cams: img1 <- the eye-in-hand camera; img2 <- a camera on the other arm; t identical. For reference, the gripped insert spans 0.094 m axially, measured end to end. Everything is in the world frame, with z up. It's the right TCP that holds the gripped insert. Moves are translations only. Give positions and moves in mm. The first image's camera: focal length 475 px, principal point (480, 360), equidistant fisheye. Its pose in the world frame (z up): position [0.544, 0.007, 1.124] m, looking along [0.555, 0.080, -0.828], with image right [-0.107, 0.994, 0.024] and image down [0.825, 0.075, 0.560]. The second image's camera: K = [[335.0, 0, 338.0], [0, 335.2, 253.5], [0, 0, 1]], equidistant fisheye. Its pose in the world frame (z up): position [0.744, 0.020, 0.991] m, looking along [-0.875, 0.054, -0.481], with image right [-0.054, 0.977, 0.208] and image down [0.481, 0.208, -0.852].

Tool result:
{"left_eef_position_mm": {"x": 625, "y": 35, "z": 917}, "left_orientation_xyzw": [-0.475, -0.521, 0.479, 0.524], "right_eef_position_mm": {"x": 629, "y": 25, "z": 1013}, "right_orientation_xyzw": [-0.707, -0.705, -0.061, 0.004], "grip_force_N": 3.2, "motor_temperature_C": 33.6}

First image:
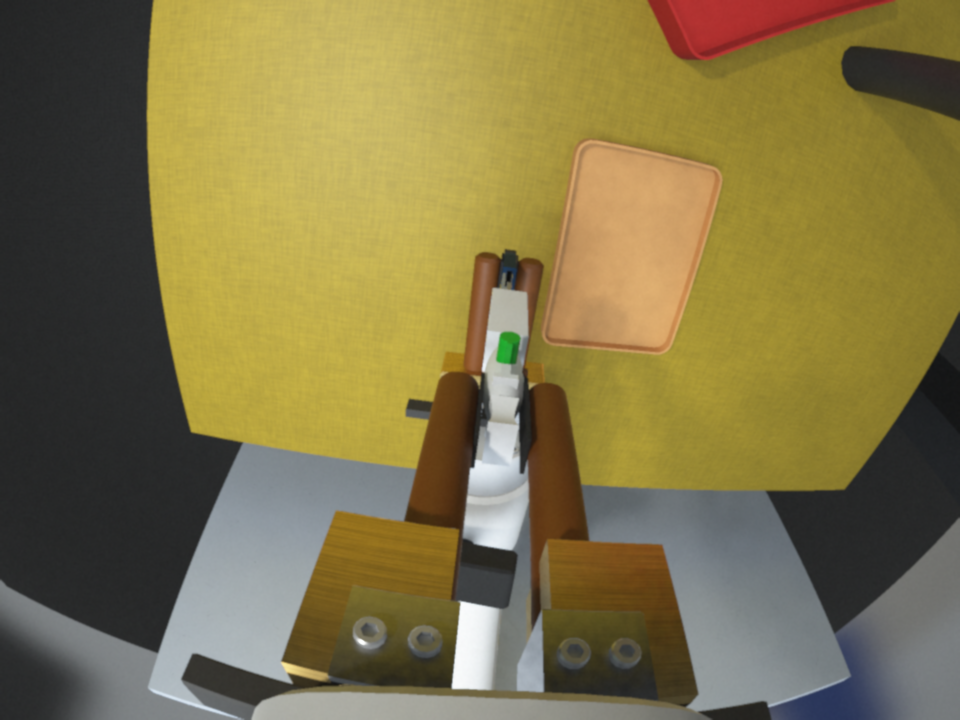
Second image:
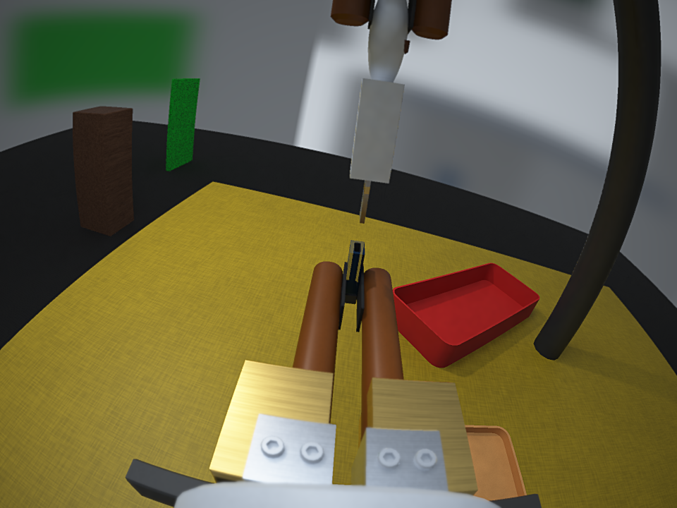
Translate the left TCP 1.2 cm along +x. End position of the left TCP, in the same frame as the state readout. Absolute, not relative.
{"x": 637, "y": 35, "z": 917}
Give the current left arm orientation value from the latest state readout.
[-0.475, -0.521, 0.479, 0.524]
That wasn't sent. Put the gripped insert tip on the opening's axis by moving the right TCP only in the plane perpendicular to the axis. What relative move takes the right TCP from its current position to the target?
{"x": 0, "y": 0, "z": 0}
